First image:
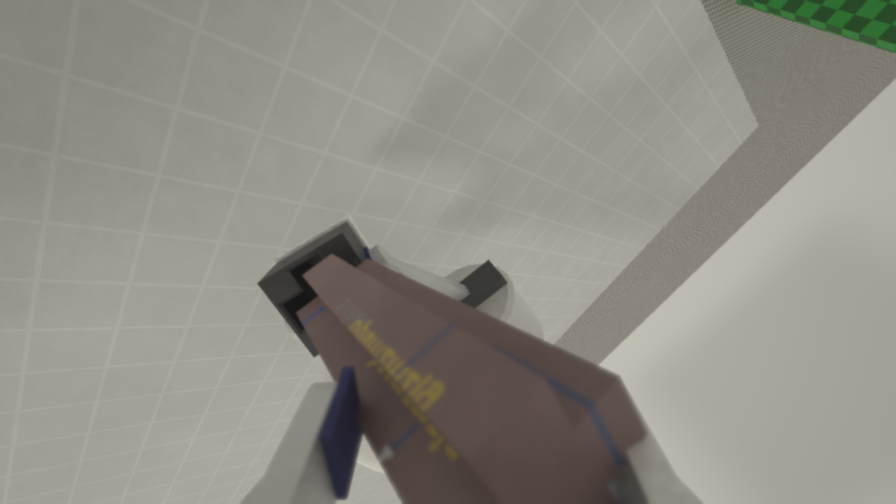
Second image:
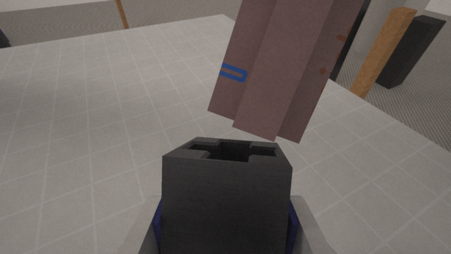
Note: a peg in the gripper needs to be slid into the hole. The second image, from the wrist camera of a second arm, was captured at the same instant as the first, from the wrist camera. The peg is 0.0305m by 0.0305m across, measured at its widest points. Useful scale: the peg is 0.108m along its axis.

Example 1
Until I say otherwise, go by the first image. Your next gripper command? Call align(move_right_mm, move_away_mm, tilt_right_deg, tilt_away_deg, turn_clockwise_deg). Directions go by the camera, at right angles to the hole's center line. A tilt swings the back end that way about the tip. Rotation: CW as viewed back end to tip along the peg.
align(-5.4, 4.1, -16, 8, 2)
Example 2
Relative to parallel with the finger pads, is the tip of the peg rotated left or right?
left
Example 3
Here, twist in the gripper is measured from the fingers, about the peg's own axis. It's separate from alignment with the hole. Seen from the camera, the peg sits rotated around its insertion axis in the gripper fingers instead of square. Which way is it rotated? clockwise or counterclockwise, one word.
counterclockwise
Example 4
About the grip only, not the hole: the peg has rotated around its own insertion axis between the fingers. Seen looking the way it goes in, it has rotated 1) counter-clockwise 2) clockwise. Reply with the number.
1
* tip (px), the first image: [343, 297]
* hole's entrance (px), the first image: [327, 296]
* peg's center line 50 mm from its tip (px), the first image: [392, 342]
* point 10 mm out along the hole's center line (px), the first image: [324, 305]
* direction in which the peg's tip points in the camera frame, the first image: [-0.47, -0.12, 0.87]
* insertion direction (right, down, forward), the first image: [-0.19, -0.20, 0.96]
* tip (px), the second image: [252, 123]
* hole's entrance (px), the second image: [231, 147]
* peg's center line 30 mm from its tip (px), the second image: [286, 33]
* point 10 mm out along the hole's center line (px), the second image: [233, 120]
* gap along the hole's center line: 9 mm
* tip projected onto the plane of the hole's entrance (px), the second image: [250, 150]
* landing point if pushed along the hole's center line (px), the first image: [344, 289]
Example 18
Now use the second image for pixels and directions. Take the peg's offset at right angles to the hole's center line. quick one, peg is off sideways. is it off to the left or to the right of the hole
to the right
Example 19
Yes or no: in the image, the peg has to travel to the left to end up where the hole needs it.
Yes
